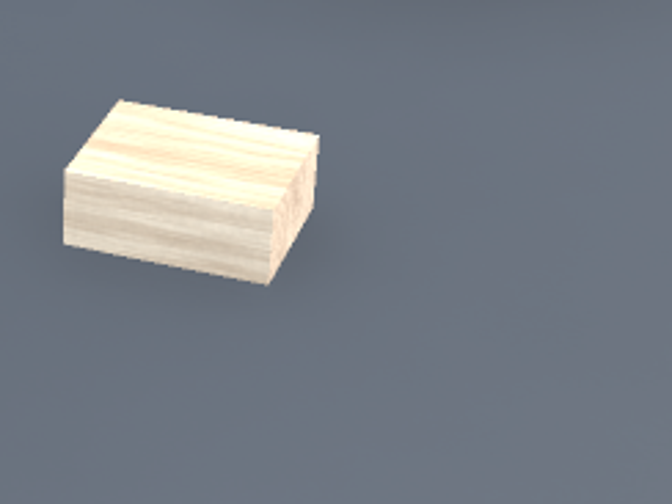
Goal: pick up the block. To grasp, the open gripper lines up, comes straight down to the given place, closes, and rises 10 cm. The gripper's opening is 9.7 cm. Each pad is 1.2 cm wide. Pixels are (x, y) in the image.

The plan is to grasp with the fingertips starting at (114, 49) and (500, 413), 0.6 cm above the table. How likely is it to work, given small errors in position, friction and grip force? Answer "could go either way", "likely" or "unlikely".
could go either way
